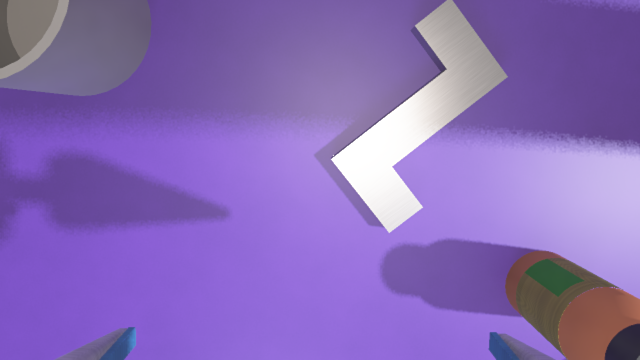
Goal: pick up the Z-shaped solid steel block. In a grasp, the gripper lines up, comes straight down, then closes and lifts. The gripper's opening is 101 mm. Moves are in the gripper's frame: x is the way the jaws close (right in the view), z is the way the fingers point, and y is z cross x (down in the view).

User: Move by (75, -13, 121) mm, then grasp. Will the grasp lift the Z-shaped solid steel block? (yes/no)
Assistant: no

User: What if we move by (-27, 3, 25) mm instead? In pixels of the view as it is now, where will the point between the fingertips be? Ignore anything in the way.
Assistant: (234, 314)

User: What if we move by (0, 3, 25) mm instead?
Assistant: (313, 312)

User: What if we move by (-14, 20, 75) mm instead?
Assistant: (281, 306)
